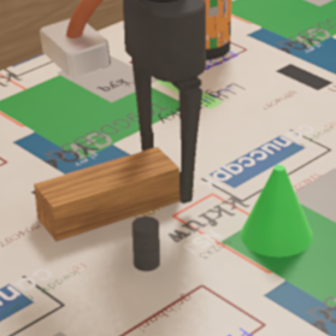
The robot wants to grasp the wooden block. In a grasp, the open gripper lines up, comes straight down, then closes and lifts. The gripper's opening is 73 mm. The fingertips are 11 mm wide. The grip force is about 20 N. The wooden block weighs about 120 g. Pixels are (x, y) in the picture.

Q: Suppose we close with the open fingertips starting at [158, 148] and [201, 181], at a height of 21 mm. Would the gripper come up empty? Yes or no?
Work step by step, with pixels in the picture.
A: Way in: clear.
Between the pads: nothing. They close 9 mm to the side of it.
Answer: Yes
